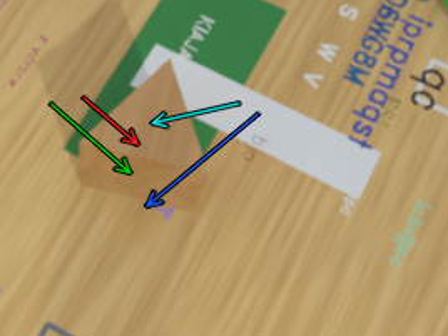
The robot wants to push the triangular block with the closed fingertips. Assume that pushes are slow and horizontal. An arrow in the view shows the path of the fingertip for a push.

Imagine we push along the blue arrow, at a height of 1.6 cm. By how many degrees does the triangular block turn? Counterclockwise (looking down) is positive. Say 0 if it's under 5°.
-53
